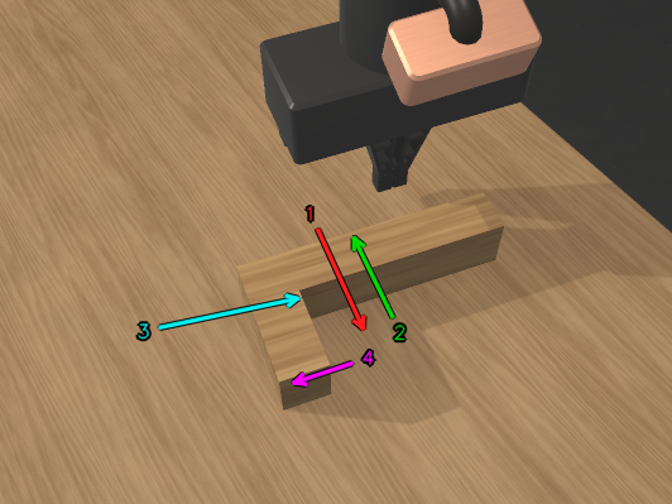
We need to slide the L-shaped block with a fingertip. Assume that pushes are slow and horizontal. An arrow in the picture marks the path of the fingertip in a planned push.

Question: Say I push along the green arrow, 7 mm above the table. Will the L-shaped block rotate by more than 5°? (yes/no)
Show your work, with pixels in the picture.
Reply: The push goes from (392, 316) to (354, 238).
In the picture, it goes mostly up.
The center of mass is at (352, 283). Projected to the push's height, it's at (352, 292).
The push's line passes right of the center of mass.
Pushing up, right of the center of mass, turns it counterclockwise.
Answer: yes
